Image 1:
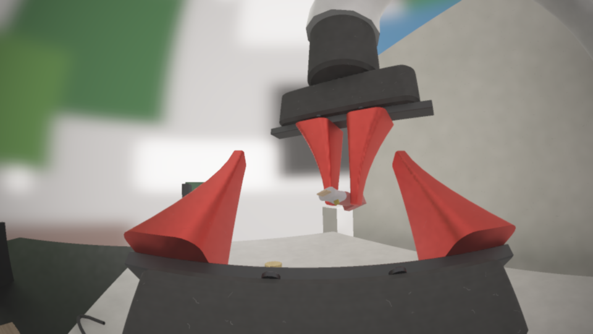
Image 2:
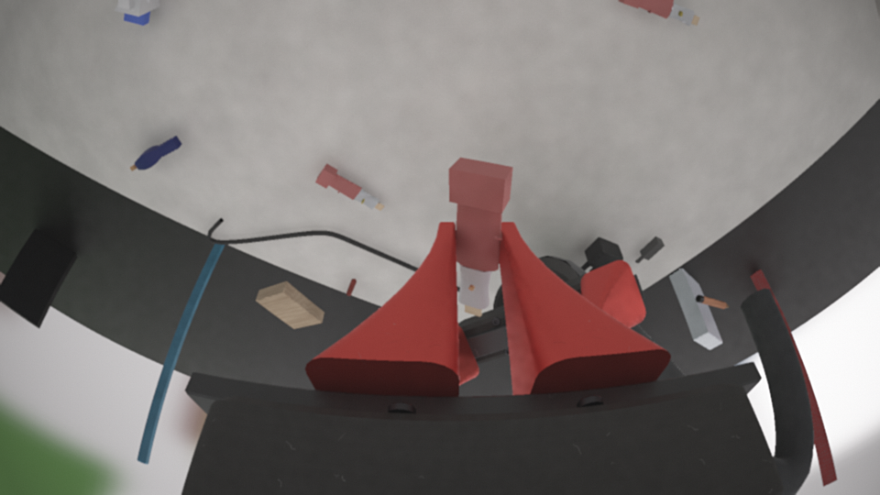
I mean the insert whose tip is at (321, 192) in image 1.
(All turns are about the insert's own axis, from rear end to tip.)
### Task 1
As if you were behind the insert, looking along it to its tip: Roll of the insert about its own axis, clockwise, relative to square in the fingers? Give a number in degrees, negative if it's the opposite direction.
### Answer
23

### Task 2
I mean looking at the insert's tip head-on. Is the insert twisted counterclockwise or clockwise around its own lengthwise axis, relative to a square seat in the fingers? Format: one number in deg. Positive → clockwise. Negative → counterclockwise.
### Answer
-23
